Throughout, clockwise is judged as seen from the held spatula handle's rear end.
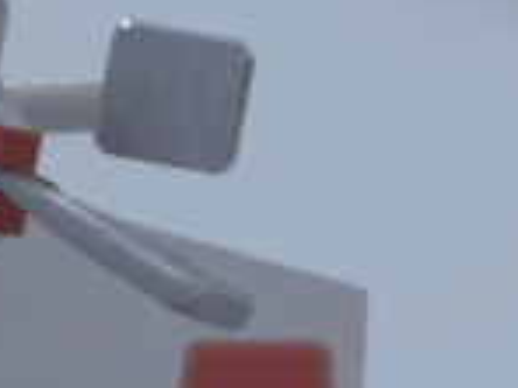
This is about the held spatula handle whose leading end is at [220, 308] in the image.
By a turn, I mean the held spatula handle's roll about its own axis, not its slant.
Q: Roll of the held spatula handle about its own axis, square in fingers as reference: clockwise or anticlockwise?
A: anticlockwise

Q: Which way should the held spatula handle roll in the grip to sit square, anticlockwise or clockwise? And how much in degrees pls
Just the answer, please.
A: clockwise, 9 degrees
